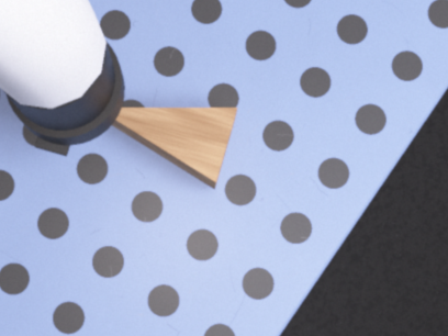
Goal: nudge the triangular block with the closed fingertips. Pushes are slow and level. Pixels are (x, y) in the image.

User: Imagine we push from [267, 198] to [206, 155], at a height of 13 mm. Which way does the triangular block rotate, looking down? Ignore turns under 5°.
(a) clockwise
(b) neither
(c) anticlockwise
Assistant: b

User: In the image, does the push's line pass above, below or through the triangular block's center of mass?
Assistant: Through it

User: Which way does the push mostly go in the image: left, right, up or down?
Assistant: left
